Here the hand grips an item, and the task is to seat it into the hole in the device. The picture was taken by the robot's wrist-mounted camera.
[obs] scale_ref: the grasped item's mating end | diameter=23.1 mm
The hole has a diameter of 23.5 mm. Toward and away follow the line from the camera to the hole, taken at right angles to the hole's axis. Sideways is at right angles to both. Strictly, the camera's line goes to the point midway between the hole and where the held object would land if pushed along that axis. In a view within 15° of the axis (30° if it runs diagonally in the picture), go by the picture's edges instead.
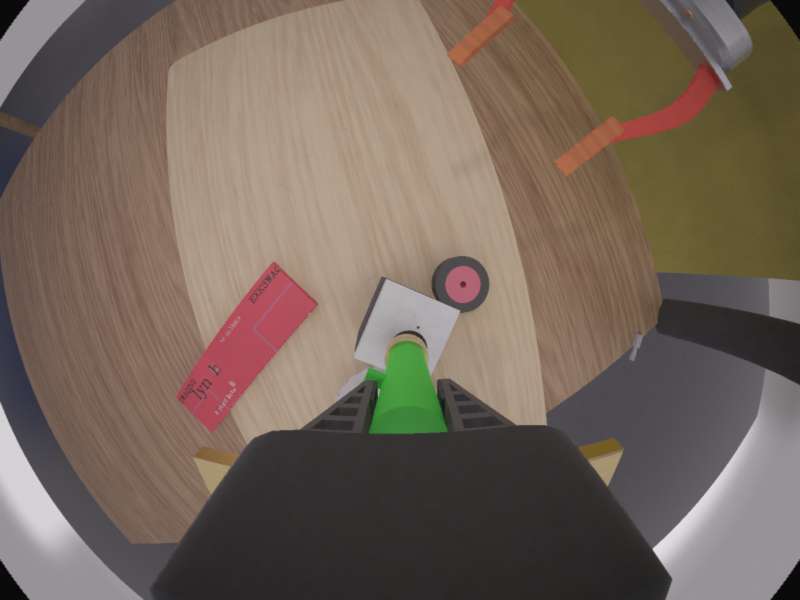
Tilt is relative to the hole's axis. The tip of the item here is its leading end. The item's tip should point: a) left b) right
a
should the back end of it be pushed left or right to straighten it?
right
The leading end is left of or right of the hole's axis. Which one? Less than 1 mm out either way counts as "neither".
left
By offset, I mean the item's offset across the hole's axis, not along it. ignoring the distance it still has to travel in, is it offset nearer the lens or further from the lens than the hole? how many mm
nearer the lens, 3 mm
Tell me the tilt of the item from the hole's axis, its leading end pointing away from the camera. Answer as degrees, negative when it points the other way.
-3
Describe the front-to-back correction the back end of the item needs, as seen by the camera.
Leaning toward the camera
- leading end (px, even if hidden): (406, 353)
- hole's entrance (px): (408, 348)
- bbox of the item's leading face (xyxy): [386, 334, 426, 370]
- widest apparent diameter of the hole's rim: 38 px
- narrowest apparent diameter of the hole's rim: 36 px
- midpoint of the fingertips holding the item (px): (407, 390)
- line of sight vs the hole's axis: 17 deg
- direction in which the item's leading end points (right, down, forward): [0.01, -0.19, 0.98]
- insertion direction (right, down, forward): [-0.10, -0.09, 0.99]
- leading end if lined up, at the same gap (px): (412, 356)
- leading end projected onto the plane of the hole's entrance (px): (403, 345)
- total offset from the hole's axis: 4 mm
